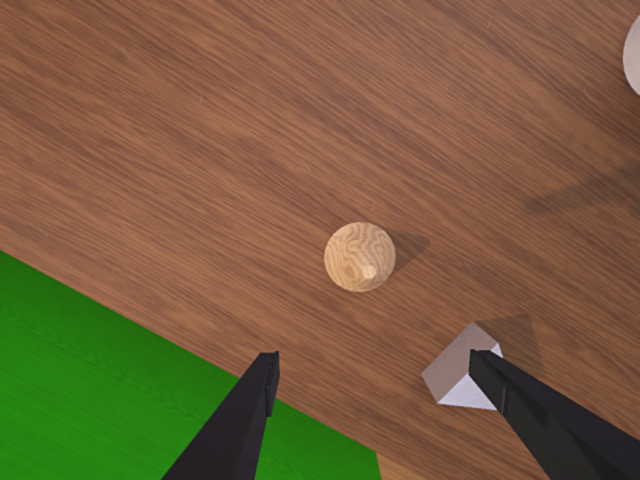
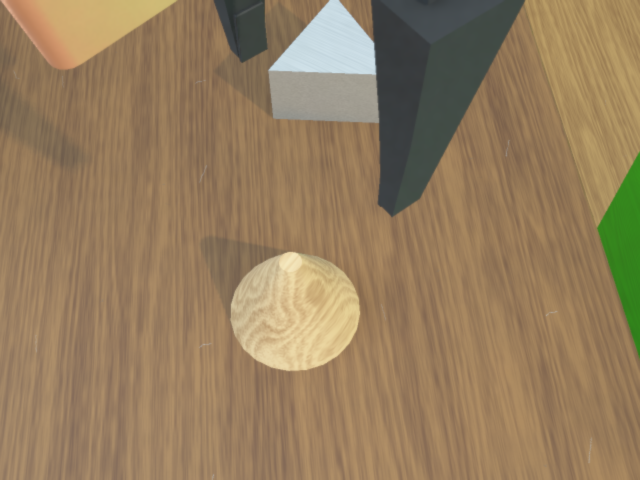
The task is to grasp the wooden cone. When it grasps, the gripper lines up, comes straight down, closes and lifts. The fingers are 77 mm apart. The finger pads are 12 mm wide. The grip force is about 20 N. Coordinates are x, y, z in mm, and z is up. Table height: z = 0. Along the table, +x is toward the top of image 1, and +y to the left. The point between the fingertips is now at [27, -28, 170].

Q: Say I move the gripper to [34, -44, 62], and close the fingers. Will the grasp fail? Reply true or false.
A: true

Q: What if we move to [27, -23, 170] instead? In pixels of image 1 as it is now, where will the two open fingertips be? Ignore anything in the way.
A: [266, 363] and [455, 361]

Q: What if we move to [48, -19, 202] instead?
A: [231, 360] and [500, 358]

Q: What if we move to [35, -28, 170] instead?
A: [279, 345] and [470, 343]

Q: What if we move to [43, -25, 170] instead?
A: [270, 326] and [463, 324]
